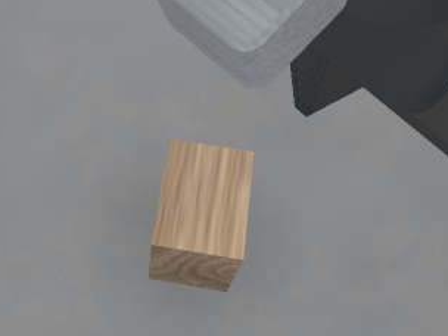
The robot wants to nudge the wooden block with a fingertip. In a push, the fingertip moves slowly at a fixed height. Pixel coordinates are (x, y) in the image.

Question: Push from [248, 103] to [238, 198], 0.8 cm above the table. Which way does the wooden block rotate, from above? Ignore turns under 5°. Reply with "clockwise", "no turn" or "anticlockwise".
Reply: clockwise

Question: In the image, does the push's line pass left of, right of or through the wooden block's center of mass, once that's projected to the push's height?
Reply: Right of it

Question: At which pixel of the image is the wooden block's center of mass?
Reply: [199, 217]

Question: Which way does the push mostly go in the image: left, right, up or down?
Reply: down
